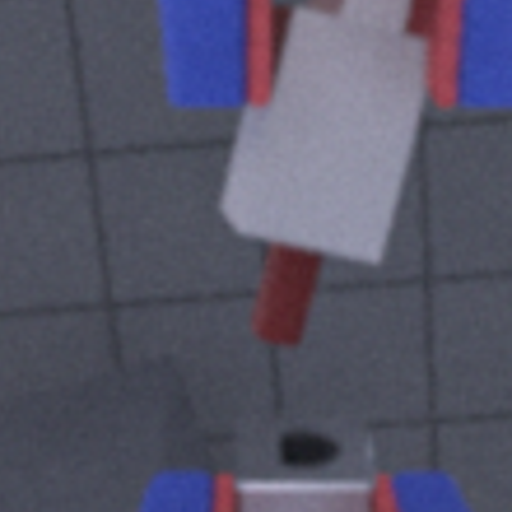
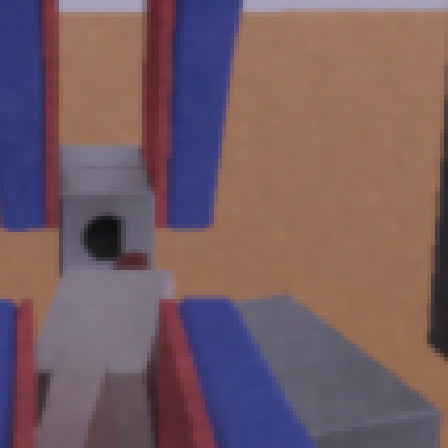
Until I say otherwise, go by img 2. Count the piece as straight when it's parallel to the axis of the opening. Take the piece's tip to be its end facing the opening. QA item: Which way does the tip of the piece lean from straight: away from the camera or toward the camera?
The tip leans 10° toward the camera.
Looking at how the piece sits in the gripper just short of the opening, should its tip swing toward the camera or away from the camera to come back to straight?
Its tip should swing 10° away from the camera.
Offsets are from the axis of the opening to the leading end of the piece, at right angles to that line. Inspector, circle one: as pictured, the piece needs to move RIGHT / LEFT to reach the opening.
Left
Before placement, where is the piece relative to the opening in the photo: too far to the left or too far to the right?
It's too far to the right.
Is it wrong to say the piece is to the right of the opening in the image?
No
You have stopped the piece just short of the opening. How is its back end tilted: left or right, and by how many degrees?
Left, 16°
